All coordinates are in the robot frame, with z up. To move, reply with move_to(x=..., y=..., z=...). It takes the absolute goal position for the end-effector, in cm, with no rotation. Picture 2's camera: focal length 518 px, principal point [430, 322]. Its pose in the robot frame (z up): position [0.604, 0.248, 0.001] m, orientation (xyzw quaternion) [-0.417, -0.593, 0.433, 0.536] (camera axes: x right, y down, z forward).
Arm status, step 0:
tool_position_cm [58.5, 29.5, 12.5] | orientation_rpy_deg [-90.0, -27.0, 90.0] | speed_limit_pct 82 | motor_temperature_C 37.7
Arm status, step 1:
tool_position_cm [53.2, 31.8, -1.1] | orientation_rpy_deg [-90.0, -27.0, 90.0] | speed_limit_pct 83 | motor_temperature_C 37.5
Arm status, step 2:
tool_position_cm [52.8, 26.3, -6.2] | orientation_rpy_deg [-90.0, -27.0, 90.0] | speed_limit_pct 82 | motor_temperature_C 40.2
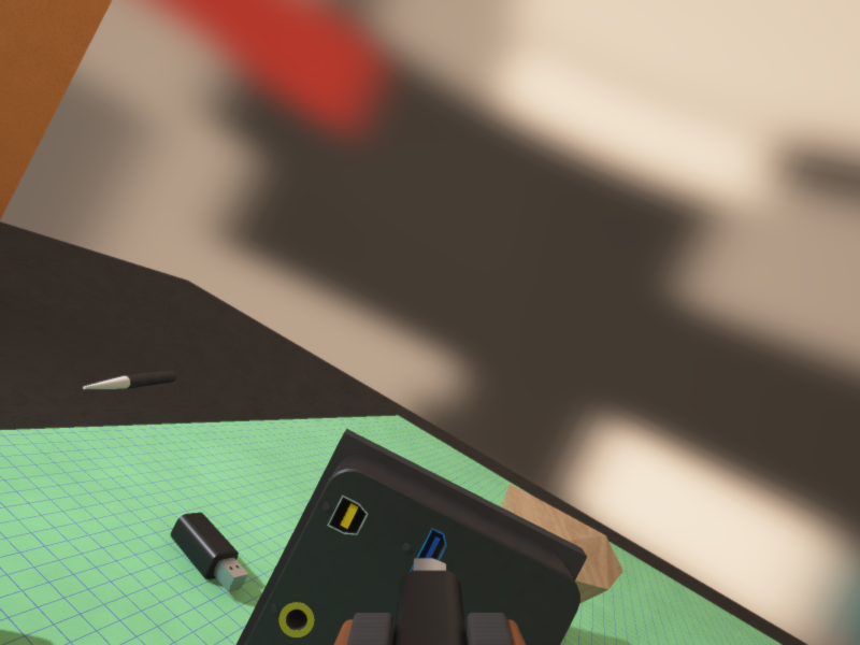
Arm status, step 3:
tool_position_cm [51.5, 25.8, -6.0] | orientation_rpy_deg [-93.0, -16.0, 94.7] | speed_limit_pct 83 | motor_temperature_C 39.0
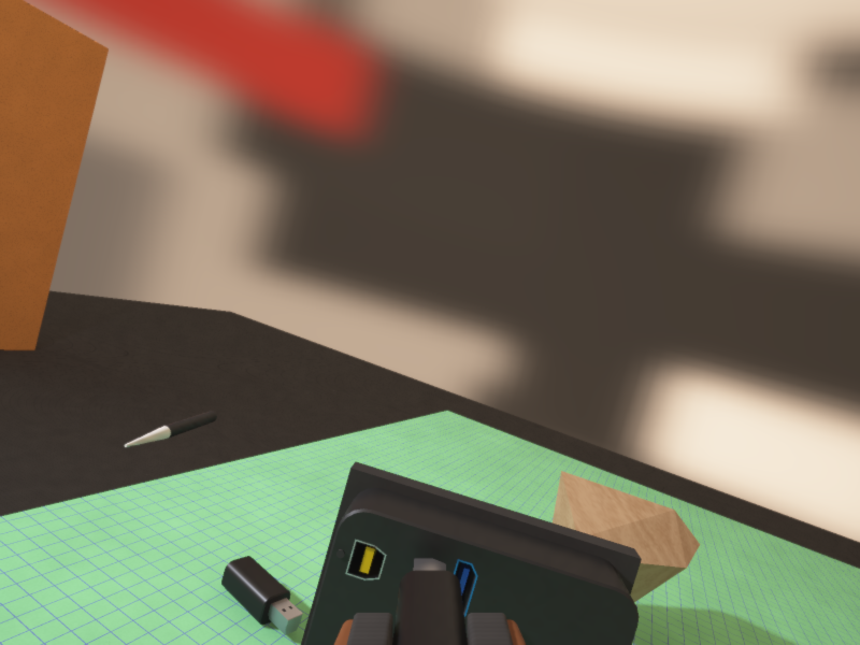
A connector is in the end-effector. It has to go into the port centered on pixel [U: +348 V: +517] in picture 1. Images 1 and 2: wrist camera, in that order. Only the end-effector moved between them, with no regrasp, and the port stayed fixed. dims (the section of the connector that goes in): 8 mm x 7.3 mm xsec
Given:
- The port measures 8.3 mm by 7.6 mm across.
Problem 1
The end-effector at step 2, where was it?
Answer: [52.8, 26.3, -6.2]

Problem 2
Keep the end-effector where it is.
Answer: move_to(x=51.5, y=25.8, z=-6.0)
